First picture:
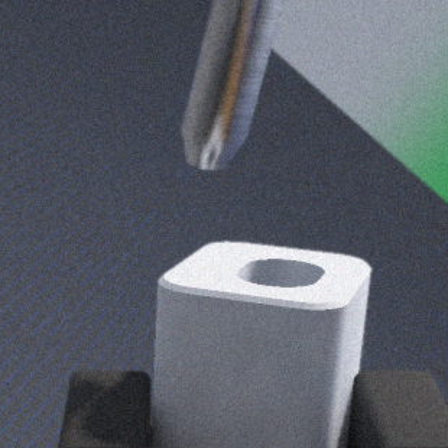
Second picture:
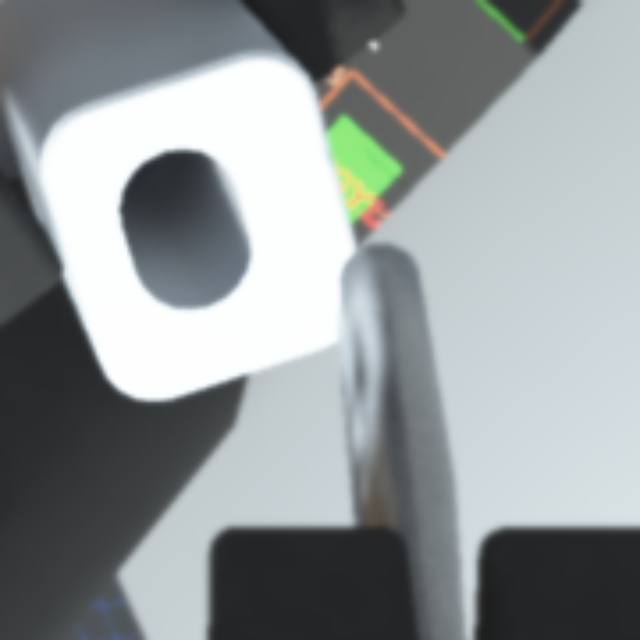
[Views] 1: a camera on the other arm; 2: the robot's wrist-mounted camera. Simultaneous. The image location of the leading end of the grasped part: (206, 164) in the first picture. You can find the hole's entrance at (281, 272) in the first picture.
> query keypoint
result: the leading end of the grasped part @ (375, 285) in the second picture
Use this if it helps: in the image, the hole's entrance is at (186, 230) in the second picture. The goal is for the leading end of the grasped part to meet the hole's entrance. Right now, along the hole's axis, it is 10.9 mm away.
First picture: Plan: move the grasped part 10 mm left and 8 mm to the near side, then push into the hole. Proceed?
Not yet. That move goes the wrong way. Swing the grasped part's tail end 11.4° left and 3.3° to the far side, pivoting on its leading end. Twist it 15.2° counterclockwise, as seen from its tail end. Move the grasped part 10 mm right and 8 mm to the near side. Then push it straight in.
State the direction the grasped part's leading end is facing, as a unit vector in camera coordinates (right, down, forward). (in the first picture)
[-0.23, 0.88, 0.42]
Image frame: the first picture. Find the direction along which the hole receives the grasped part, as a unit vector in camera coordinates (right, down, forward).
[-0.04, 0.93, 0.36]
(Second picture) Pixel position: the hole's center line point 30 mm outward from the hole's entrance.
(267, 366)
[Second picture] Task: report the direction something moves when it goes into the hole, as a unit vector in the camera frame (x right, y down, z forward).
[-0.19, -0.40, 0.90]
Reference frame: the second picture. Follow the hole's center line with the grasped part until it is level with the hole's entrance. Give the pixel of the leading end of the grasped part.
(341, 241)
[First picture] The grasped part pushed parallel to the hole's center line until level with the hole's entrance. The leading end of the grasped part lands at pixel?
(201, 252)
